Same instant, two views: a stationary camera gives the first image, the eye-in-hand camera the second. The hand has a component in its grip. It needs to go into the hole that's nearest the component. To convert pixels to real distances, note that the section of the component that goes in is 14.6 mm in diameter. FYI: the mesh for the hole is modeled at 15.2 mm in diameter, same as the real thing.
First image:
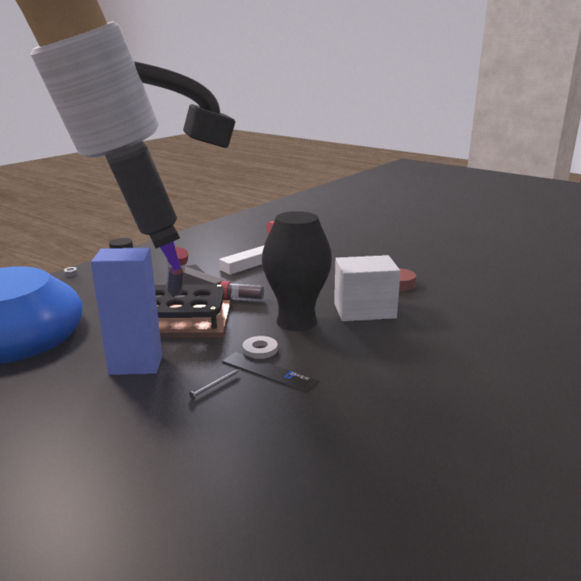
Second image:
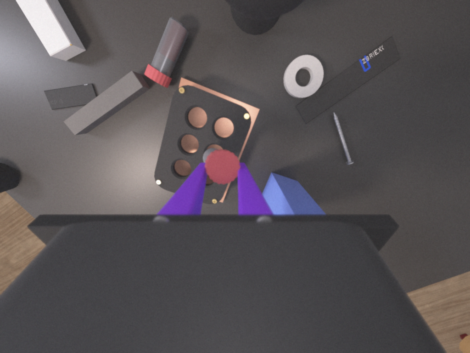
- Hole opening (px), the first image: (175, 303)
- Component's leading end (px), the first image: (174, 291)
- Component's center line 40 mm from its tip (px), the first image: (177, 255)
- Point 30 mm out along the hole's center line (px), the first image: (172, 272)
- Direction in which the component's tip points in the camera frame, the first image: [-0.19, 0.79, 0.59]
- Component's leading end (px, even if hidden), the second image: (212, 157)
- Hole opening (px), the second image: (214, 154)
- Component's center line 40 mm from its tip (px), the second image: (222, 166)
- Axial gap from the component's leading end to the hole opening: 11.6 mm
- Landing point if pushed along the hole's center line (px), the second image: (214, 154)
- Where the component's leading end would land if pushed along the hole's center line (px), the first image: (175, 303)
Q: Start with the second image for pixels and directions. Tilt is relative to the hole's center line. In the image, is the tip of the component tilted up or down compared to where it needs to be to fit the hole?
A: down
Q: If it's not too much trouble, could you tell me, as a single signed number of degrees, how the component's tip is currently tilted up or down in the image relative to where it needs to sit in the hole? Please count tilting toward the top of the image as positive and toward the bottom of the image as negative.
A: -6°
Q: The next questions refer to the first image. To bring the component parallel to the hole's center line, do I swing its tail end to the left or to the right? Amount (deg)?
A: Left, 8°
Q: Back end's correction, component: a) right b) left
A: b
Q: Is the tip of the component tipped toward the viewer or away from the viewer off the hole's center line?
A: Away
